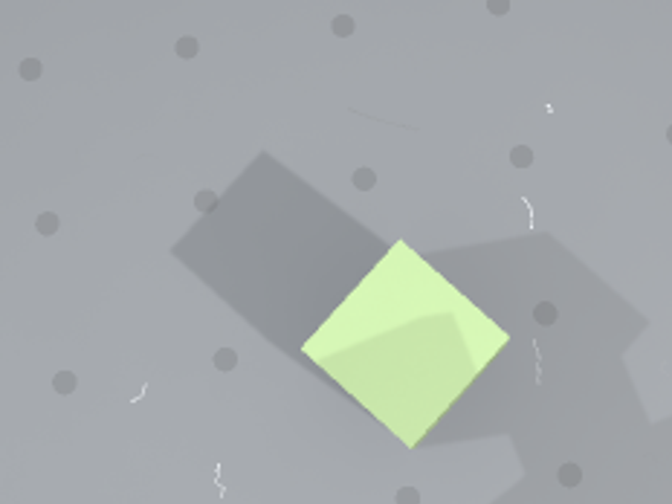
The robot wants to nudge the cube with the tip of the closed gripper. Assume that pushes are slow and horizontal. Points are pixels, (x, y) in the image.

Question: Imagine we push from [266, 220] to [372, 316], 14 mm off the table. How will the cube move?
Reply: It slides along with almost no turn.
